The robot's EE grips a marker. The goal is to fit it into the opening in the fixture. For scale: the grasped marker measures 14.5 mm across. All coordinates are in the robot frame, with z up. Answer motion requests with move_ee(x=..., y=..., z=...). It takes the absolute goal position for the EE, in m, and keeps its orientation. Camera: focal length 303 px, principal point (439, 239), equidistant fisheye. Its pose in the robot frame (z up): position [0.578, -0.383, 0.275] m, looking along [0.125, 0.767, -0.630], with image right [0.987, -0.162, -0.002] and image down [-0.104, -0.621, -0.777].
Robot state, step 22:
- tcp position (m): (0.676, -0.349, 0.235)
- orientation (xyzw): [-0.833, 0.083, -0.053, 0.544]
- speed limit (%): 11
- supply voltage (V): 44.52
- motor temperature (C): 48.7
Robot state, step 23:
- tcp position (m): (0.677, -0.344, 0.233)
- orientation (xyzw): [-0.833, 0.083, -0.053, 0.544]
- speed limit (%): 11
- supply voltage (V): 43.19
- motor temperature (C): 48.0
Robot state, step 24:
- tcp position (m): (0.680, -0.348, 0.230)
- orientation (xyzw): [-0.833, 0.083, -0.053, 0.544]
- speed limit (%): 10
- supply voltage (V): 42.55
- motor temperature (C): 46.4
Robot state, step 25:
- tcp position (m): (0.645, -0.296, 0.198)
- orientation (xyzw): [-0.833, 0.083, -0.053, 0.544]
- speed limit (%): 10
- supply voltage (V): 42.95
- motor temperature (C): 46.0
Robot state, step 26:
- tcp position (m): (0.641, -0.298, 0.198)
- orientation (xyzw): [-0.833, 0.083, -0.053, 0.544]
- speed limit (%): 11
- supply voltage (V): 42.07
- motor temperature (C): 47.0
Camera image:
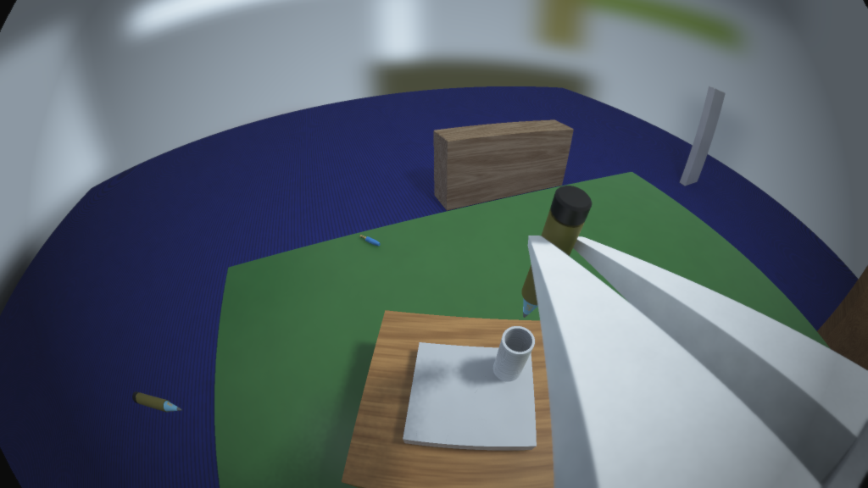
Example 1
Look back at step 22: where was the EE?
(0.676, -0.349, 0.235)
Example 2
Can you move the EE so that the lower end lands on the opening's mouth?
move_ee(x=0.641, y=-0.301, z=0.177)
